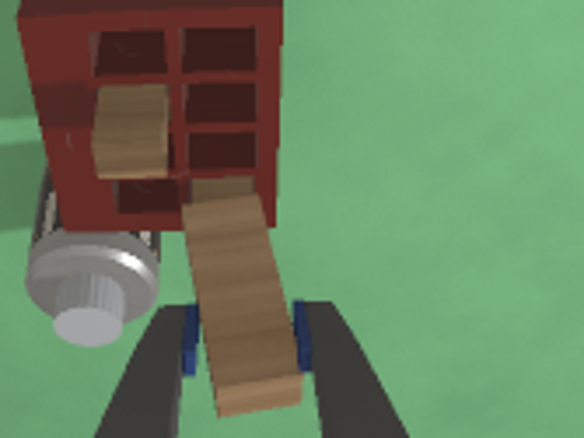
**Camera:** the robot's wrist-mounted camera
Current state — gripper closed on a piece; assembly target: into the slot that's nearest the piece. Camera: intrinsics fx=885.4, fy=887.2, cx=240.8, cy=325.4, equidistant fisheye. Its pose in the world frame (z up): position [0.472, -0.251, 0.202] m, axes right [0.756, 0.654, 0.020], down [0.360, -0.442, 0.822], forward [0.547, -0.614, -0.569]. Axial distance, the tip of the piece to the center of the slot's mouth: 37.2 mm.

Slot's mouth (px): (220, 103)
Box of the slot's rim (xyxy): [182, 82, 256, 123]
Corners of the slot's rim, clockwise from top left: (182, 83), (256, 82), (256, 122), (185, 123)
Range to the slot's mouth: 20.0 cm
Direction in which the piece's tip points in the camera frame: [-0.18, -0.83, 0.54]
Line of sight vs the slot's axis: 41°
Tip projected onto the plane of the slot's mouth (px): (220, 92)
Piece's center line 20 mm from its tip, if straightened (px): (221, 300)

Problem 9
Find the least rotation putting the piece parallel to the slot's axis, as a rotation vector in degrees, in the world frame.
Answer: [5, -8, 0]

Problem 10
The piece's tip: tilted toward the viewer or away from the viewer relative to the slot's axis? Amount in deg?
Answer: Toward, 2°

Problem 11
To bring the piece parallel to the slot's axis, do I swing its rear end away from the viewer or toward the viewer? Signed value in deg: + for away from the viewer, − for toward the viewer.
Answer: -2

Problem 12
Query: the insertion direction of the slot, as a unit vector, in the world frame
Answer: [0.00, 0.00, -1.00]

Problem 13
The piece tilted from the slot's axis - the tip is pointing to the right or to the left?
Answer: Left

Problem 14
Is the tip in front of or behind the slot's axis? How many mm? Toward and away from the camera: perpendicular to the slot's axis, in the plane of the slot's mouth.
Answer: In front, 3 mm

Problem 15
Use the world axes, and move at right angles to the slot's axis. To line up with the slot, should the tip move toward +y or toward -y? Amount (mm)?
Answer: -y, 2 mm
